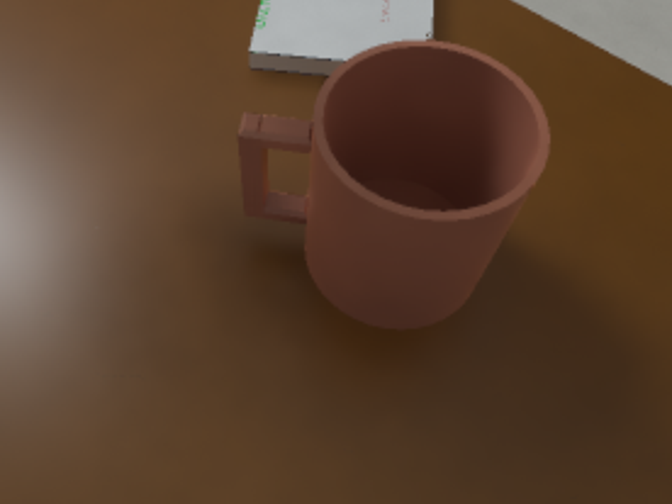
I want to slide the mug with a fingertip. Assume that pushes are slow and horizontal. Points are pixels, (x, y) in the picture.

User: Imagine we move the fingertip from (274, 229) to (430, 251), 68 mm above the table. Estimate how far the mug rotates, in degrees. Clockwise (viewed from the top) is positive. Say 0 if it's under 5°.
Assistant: -24
